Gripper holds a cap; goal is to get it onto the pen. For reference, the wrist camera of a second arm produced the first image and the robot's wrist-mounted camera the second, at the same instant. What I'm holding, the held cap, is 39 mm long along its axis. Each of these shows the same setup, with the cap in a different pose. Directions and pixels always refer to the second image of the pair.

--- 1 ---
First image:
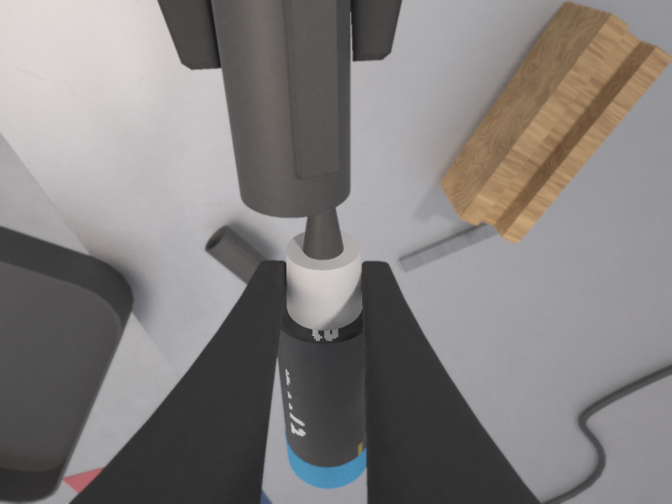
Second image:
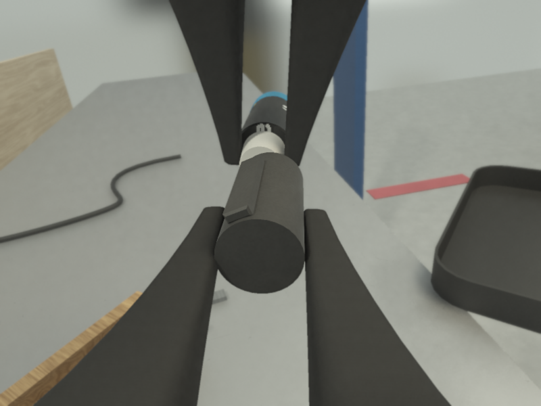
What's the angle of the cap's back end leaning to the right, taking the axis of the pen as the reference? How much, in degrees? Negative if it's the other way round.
1
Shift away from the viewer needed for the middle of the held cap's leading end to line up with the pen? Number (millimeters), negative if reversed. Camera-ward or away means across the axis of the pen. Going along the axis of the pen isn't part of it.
1.3
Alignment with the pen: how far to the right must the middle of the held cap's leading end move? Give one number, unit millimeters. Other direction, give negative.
-4.4
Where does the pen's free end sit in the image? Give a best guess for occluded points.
(257, 178)
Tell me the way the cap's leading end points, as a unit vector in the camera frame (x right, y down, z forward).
[0.07, -0.46, 0.88]
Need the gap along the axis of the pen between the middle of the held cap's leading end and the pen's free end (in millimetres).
3.1

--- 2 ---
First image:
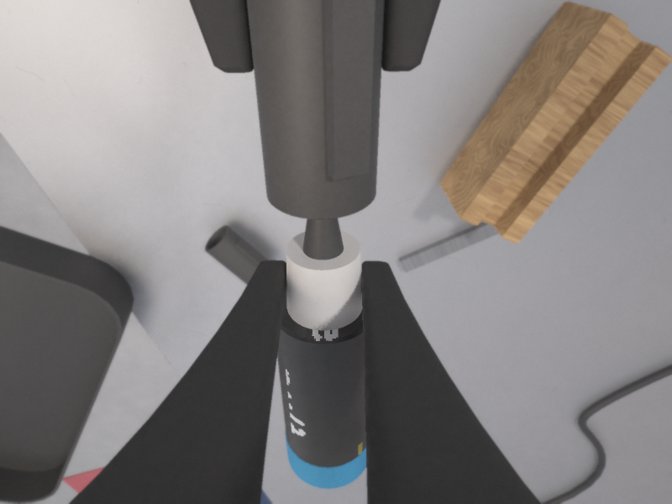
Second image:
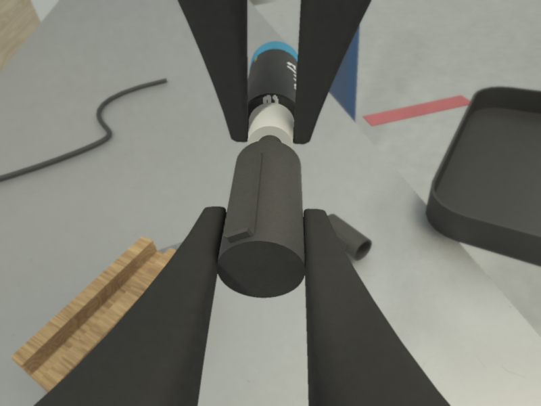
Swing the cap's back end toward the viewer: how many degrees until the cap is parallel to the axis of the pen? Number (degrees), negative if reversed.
0
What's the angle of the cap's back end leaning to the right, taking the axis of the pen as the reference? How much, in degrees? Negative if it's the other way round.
0
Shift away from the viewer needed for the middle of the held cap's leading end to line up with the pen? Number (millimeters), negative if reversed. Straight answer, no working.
0.0
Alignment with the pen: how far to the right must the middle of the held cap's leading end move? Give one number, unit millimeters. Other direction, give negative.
0.0
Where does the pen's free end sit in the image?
(268, 162)
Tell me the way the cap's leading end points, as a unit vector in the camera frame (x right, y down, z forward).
[0.04, -0.65, 0.76]
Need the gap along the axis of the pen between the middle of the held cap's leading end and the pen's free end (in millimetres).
2.6

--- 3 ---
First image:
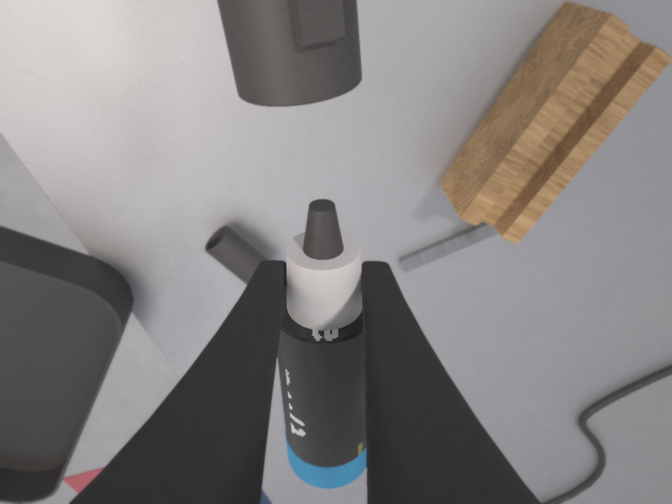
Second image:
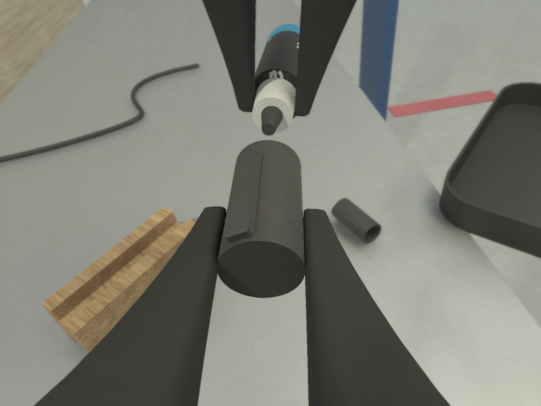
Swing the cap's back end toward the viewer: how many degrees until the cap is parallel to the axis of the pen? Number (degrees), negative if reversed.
-2
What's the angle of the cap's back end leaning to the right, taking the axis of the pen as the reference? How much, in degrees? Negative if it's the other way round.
5
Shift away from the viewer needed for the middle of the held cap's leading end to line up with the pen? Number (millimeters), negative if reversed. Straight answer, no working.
0.7
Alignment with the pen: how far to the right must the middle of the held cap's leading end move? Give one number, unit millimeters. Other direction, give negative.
-2.8
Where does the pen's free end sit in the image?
(268, 129)
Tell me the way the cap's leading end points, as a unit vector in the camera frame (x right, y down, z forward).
[0.04, -0.65, 0.76]
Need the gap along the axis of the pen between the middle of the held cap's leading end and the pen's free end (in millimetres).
21.4

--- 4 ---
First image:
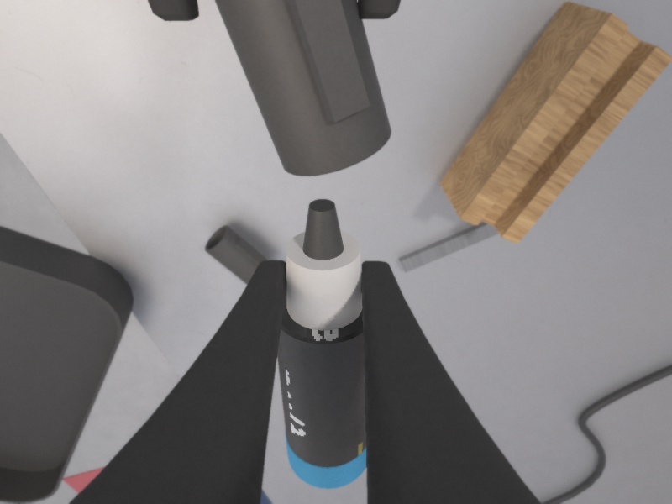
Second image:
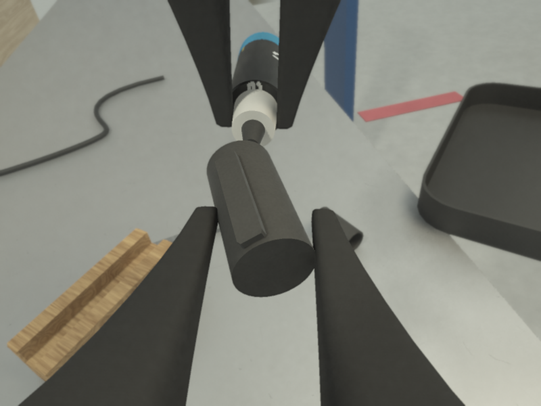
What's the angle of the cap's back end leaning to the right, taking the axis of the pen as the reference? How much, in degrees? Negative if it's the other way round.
17
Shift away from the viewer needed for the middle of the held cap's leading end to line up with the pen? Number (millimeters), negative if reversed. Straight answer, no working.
-1.8
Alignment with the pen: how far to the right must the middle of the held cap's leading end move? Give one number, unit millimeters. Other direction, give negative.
2.5
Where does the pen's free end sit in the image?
(251, 145)
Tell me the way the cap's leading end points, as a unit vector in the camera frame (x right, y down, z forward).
[-0.26, -0.64, 0.72]
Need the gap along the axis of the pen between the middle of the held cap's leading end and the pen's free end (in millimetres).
10.4
